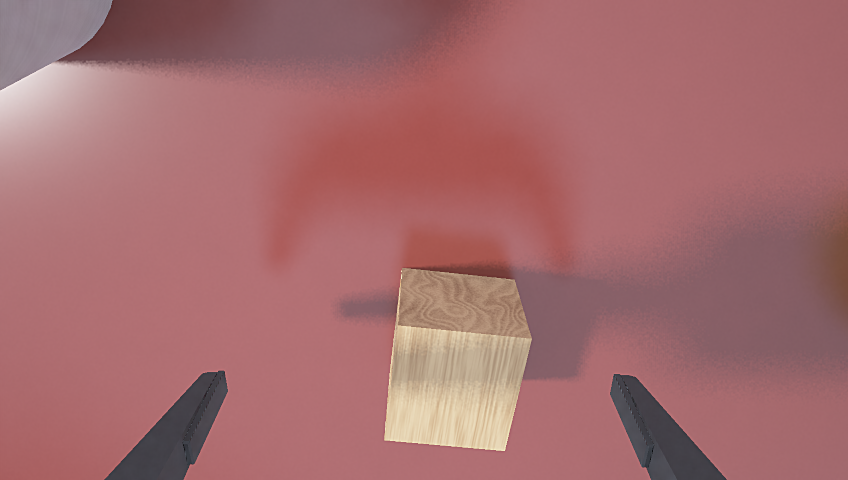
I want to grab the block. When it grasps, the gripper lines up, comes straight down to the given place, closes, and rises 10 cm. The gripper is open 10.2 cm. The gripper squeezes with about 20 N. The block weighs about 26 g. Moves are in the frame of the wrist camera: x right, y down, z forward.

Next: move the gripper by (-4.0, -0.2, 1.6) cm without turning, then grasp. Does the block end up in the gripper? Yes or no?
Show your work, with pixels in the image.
Open fingertips: (110, 361) and (458, 364)
Their height above the table: 1.8 cm
Way in: a finger hits the block at (466, 383).
Answer: No
